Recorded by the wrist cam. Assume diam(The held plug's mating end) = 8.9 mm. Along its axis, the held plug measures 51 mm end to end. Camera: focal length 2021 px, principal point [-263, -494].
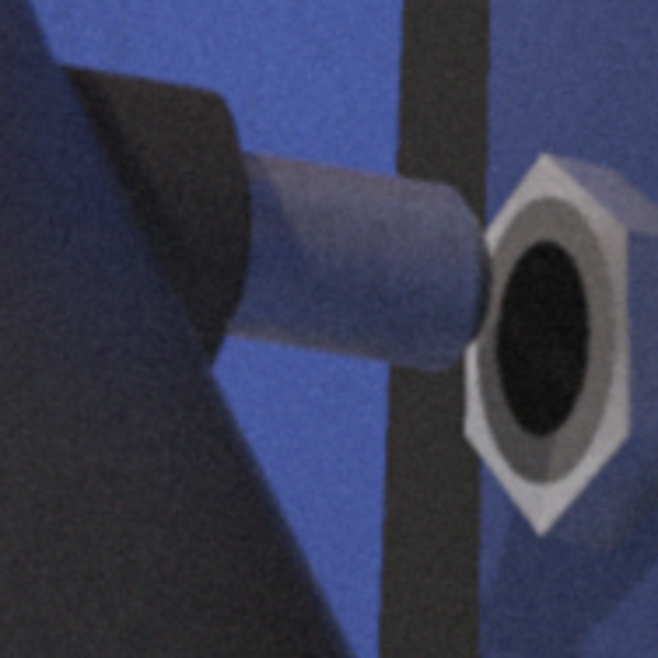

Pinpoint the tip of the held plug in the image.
[464, 281]
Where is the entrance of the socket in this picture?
[542, 336]
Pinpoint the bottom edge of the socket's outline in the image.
[534, 436]
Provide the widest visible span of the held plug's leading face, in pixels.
130
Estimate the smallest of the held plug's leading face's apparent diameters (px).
54
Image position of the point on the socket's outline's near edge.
[591, 348]
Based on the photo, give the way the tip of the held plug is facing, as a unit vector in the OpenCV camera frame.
[0.98, 0.18, 0.05]
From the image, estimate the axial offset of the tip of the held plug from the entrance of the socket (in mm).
4.0
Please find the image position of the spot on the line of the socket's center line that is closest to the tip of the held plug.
[466, 320]
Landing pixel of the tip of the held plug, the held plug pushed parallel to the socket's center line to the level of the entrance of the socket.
[539, 297]
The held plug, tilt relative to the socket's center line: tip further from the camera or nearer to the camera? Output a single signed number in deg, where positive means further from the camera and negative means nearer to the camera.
-1.6
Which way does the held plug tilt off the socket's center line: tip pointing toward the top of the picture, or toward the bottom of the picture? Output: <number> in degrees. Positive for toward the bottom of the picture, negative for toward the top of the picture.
-2.4
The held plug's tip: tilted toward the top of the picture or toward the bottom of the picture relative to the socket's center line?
Up
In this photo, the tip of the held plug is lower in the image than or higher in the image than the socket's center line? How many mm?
1.8 mm higher
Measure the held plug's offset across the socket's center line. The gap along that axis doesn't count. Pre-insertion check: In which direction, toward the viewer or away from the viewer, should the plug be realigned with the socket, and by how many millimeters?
Toward the viewer, 0.6 mm
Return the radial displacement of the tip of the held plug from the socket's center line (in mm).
1.9
